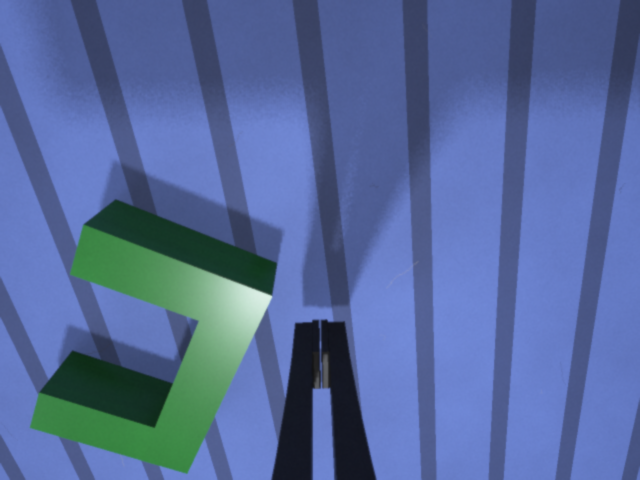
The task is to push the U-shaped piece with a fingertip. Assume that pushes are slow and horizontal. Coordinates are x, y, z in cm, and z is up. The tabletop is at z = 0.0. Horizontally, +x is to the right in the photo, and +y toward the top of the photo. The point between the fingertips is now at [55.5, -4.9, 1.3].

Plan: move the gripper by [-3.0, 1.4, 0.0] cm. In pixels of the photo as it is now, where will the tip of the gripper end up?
[214, 295]

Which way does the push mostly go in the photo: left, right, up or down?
left

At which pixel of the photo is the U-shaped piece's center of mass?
[170, 351]

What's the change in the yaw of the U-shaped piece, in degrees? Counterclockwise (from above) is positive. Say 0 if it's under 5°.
21
